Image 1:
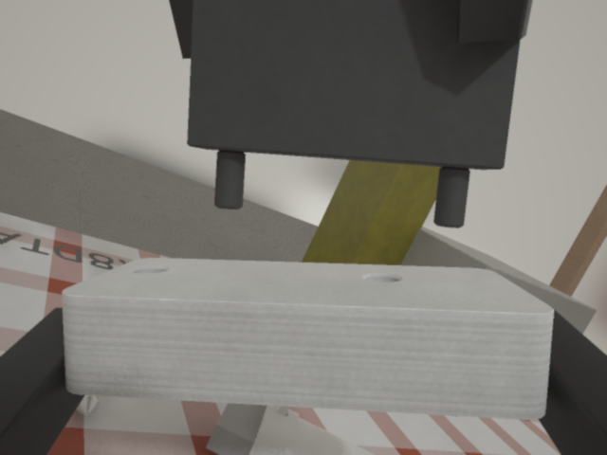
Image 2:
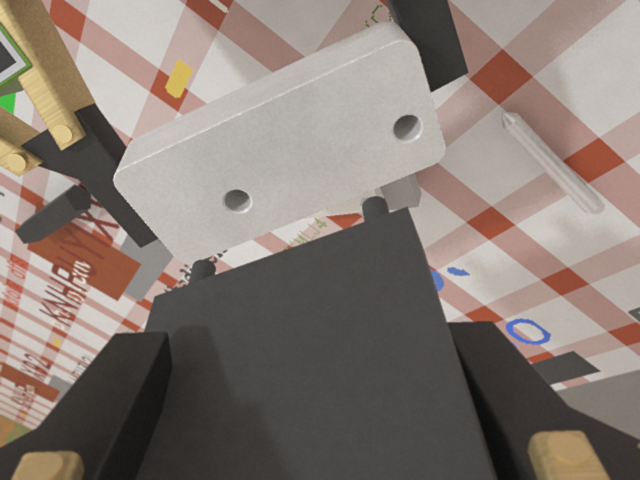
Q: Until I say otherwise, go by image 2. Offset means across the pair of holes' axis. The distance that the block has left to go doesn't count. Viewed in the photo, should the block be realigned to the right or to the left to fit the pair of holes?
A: Right

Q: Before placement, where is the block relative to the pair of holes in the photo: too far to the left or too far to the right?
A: It's too far to the left.

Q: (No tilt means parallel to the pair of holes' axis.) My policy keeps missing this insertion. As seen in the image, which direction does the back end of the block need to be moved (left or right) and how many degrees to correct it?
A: Right, 3 degrees

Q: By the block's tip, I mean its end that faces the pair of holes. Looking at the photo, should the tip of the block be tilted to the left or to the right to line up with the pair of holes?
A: To the left.

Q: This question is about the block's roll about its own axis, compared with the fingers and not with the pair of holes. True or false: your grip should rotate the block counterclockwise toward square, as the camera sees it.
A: False

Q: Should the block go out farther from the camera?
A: No

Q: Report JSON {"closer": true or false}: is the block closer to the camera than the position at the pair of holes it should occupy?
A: {"closer": false}

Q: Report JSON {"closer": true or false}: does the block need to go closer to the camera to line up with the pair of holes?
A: {"closer": true}
